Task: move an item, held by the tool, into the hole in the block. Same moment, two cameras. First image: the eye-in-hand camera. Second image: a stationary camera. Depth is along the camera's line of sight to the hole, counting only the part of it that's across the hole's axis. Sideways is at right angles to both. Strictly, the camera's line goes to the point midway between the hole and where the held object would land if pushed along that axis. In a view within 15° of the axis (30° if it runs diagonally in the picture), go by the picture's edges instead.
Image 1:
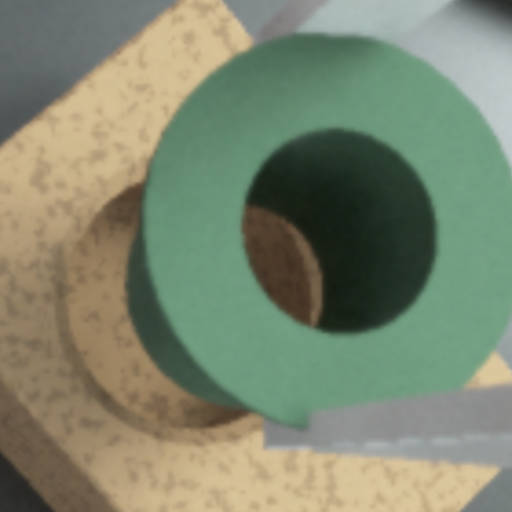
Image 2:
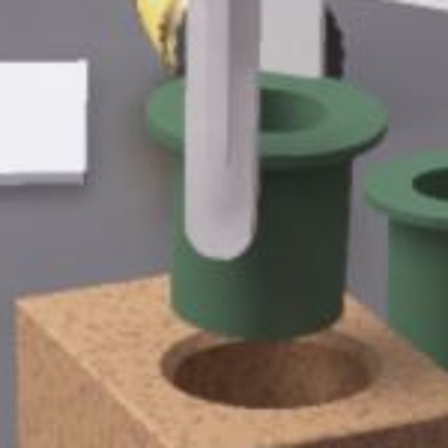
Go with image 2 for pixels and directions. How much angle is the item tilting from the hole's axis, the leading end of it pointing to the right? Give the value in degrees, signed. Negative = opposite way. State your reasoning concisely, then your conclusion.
Leading end at (257, 304)
30 mm back along its center line: (266, 120)
If it were straight, that would be at (258, 118)
The difference has a component of 8.2 px to the right
At about 6.69 px/mm, that's 8.2 / 6.69 = 1.2 mm
Its tail end leans asin(1.2 / 30) = 2° that way, so its leading end points to the left
=> -2
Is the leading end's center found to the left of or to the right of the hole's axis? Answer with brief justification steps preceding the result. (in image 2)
Leading end at (257, 304), hole at (271, 364)
Gap along the axis ≈ 9.7 mm
Pushed straight in, it lands at (257, 362)
Its miss has a component of 14.3 px to the left
Scale that way ≈ 6.53 px/mm
Offset = 14.3 / 6.53 = 2.2 mm
=> Left
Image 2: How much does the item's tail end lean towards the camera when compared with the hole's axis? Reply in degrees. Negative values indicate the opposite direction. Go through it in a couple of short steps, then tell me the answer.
If it were straight, the item would be seen about 68° from end-on
It's seen about 66° from end-on
Its tail end leans 68 - 66 = 2° nearer to the camera, so its leading end points further from the camera
=> 2
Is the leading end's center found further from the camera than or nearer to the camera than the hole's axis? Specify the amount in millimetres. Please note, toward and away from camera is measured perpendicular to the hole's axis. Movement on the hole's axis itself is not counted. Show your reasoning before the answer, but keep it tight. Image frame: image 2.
Image 2: leading end at (257, 304), hole at (271, 364)
Image 1: leading end at (243, 288), hole at (197, 298)
Let g be the gap along the axis, d the offset away from image 2's camera, and s the offset to the right in image 2
s ≈ -2.2 mm
In image 2 it looks 9.2 mm out along the axis: 0.92 g + 0.39 d = 9.2
In image 1 it looks 0.9 mm across the axis (down is positive): 0.99 d - 0.12 s = 0.9
Solving: g = 9.7 mm, d = 0.6 mm
=> Further, 0.6 mm
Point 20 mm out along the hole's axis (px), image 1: (254, 274)
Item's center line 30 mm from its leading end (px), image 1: (335, 235)
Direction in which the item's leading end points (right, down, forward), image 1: [-0.26, 0.03, 0.96]
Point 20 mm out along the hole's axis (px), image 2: (271, 242)
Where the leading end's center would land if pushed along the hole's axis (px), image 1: (216, 299)
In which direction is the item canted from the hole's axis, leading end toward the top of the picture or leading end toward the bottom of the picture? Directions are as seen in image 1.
Down
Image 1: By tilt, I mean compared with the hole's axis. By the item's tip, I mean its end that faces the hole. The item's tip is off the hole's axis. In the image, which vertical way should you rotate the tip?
Up
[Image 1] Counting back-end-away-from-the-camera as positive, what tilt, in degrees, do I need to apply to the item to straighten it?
2 degrees
